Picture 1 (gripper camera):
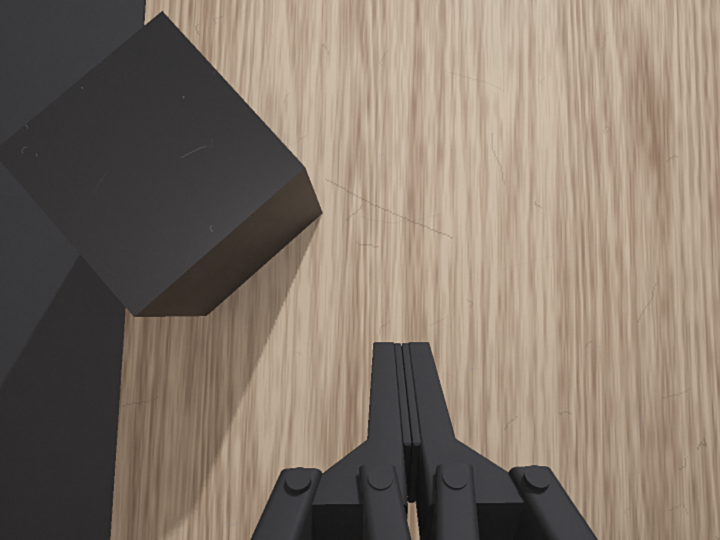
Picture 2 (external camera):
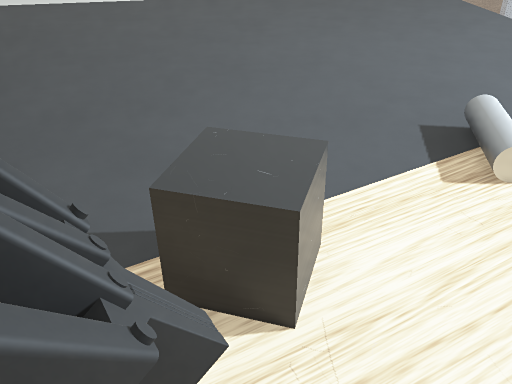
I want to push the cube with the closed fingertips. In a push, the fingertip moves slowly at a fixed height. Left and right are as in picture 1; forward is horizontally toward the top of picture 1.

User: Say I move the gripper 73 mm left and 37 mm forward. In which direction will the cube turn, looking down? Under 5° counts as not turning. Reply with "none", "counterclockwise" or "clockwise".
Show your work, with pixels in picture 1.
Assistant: The push goes from (399, 372) to (132, 234).
In picture 1, it goes mostly left.
The center of mass is at (188, 188). Projected to the push's height, it's at (170, 175).
The push's line passes below the center of mass.
Pushing left, below the center of mass, turns it clockwise.
Answer: clockwise

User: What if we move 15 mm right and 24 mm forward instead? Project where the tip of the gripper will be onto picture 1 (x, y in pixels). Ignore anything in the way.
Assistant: (454, 282)
